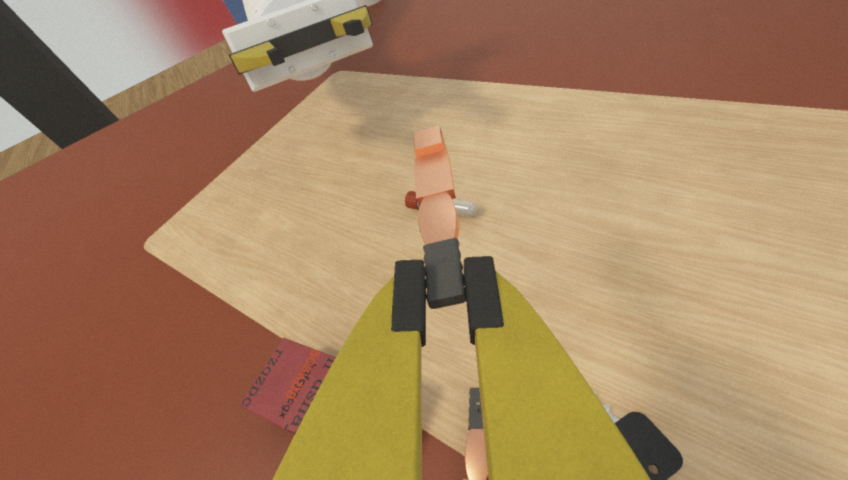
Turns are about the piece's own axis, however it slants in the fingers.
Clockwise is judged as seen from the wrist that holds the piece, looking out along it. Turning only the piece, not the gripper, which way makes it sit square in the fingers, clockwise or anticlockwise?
clockwise
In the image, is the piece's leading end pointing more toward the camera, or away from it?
away
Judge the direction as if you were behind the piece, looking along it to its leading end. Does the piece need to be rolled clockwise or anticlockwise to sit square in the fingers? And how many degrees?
12° clockwise
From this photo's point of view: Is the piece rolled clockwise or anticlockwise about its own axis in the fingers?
anticlockwise
